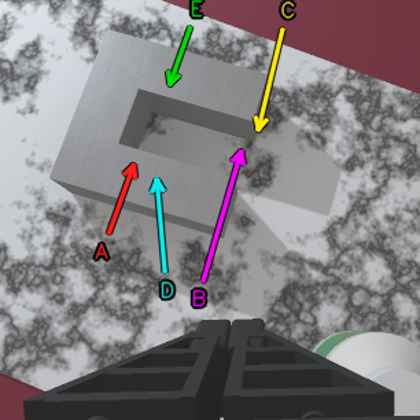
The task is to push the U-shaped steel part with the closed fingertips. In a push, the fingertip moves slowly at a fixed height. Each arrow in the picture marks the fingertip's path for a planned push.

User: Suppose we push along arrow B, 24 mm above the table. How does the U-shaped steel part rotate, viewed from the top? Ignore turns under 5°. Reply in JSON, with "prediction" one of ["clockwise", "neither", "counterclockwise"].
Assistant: {"prediction": "counterclockwise"}
